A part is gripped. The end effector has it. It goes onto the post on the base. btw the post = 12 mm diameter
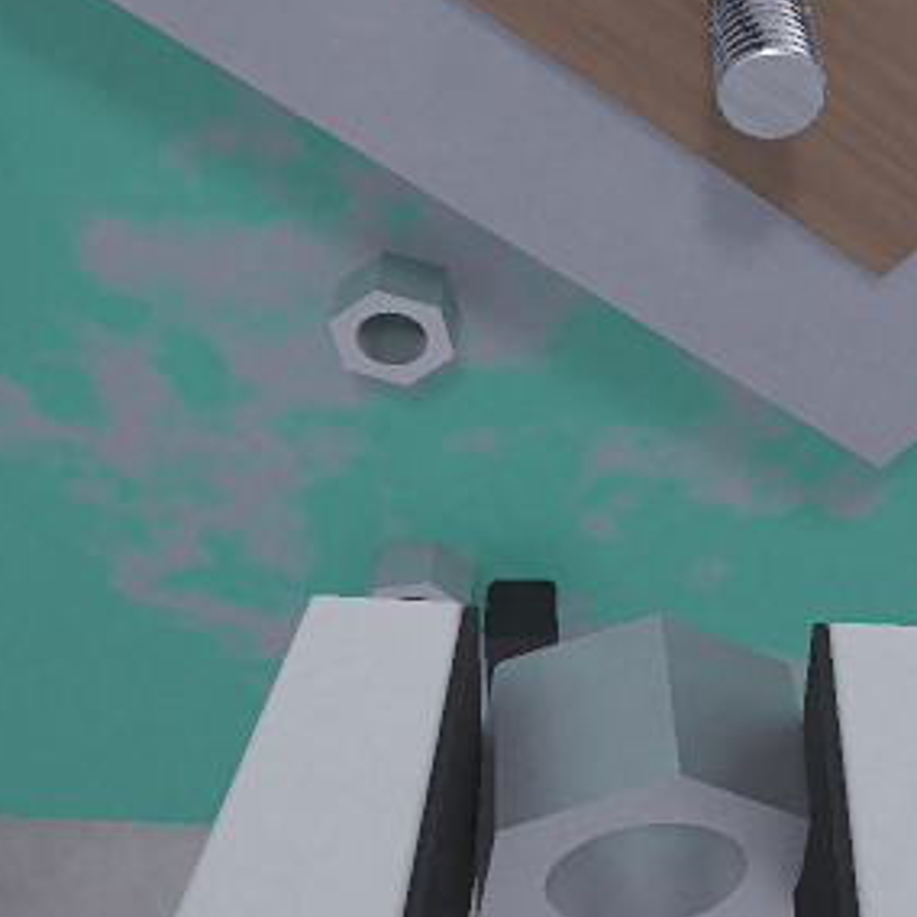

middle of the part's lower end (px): [630, 711]
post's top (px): [772, 96]
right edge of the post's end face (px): [826, 92]
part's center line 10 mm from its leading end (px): [646, 874]
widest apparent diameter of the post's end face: 108 px
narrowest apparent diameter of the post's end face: 88 px
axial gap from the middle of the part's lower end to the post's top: 63.7 mm
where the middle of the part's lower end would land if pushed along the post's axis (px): [631, 140]

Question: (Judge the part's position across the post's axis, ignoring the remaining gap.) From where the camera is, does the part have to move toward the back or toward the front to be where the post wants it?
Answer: front

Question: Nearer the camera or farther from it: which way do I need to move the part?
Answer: Nearer the camera.

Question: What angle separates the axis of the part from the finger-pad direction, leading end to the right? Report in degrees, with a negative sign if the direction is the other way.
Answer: -8

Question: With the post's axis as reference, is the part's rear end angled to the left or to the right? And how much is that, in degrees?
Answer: 5° right
